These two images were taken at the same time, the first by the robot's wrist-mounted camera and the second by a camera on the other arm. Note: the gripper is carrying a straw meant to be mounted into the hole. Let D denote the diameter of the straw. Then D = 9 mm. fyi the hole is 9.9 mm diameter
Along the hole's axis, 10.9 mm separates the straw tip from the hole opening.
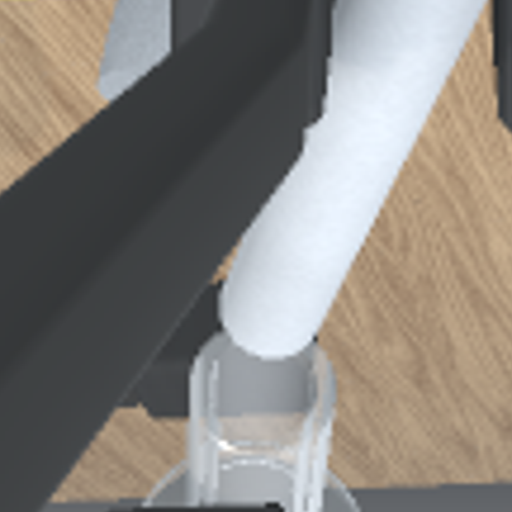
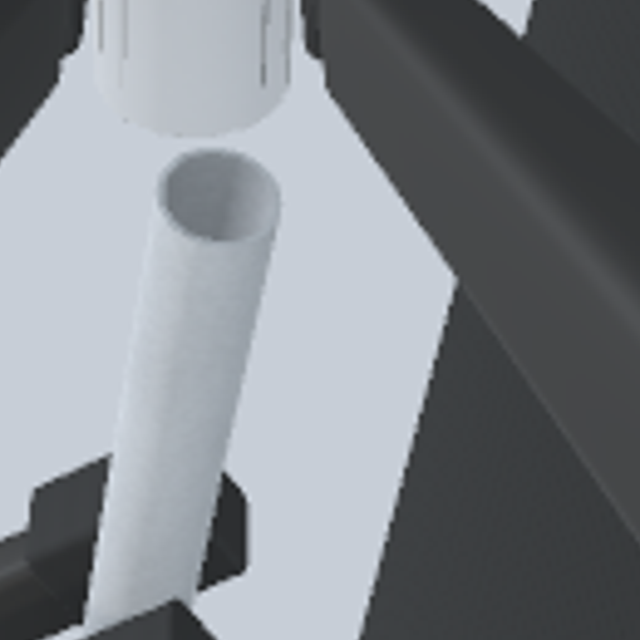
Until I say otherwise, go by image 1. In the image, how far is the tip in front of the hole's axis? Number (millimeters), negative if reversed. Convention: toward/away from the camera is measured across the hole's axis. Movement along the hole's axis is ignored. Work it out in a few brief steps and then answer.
Image 1: tip at [271, 307], hole at [263, 386]
Image 2: tip at [219, 196], hole at [192, 76]
Let g be the gap along the axis, d the offset away from image 1's camera, and s the offset to the right in image 1
s ≈ 0.2 mm
In image 1 it looks 6.6 mm out along the axis: 0.43 g + 0.9 d = 6.6
In image 2 it looks 8.3 mm out along the axis: 0.77 g - 0.64 s = 8.3
Solving: g = 10.9 mm, d = 2.1 mm
=> -2.1
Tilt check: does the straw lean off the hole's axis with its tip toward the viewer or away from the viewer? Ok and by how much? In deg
Away, 6°
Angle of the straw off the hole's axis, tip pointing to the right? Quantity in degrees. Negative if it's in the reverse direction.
-8
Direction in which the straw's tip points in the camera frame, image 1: [-0.19, 0.57, 0.80]
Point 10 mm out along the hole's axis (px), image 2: [190, 187]
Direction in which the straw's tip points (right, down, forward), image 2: [0.12, -0.77, -0.62]
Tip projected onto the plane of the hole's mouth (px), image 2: [222, 75]
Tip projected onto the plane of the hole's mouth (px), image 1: [266, 364]
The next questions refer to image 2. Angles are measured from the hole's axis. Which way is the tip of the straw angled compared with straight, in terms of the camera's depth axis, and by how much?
Toward the camera, 8°
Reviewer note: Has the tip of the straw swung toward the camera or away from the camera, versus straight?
The tip has swung 8° toward the camera.
